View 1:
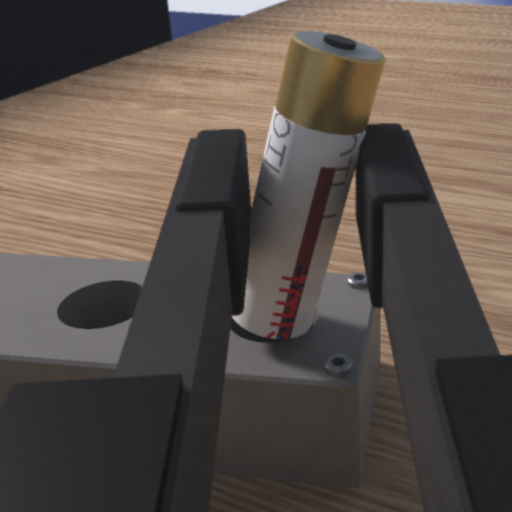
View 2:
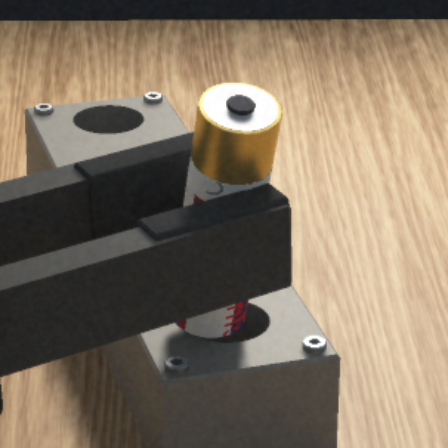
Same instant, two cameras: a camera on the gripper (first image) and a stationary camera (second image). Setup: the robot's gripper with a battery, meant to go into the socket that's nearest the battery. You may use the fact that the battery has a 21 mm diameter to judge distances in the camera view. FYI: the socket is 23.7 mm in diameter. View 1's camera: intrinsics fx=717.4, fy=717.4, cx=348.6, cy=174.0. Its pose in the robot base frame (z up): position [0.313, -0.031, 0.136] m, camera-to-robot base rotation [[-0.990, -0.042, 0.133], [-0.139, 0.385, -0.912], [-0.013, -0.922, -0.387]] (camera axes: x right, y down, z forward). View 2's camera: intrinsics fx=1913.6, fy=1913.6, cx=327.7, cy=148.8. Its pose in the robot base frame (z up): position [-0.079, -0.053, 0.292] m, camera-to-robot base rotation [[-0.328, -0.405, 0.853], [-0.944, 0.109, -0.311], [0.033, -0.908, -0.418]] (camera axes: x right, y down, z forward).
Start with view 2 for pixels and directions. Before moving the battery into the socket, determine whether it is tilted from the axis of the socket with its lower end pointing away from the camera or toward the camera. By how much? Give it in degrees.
away, 14 degrees

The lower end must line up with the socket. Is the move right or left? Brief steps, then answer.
Lower end at (207, 311), socket at (226, 320)
Gap along the axis ≈ 4.4 mm
Pushed straight in, it lands at (207, 325)
Its miss has a component of 19.8 px left
Scale that way ≈ 3.68 px/mm
Offset = 19.8 / 3.68 = 5.4 mm
So: right

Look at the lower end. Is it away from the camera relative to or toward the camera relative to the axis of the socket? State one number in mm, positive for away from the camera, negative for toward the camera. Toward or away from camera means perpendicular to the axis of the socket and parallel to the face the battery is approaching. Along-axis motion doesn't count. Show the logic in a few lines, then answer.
View 2: lower end at (207, 311), socket at (226, 320)
View 1: lower end at (270, 314), socket at (273, 315)
Let g be the gap along the axis, d the offset away from view 2's camera, and s the offset to the right in view 2
s ≈ -5.4 mm
In view 2 it looks 2.4 mm out along the axis: 0.87 g + 0.5 d = 2.4
In view 1 it looks -0.5 mm across the axis (right is positive): -0.85 d + 0.53 s = -0.5
Solving: g = 4.4 mm, d = -2.8 mm
So: -2.8

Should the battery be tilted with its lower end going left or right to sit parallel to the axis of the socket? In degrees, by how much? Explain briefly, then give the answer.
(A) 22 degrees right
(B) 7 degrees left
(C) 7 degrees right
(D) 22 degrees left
Lower end at (207, 311)
50 mm back along its center line: (230, 169)
If it were straight, that would be at (208, 143)
The difference has a component of 22.2 px right
At about 3.9 px/mm, that's 22.2 / 3.9 = 5.7 mm
Its top leans asin(5.7 / 50) = 7° that way, so its lower end points left
So: C
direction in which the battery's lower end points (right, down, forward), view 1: [-0.25, 0.90, 0.37]
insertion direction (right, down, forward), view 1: [0.01, 0.92, 0.39]
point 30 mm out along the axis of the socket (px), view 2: (228, 222)
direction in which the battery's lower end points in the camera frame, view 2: [-0.16, 0.78, 0.61]
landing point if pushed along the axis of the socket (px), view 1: (271, 328)
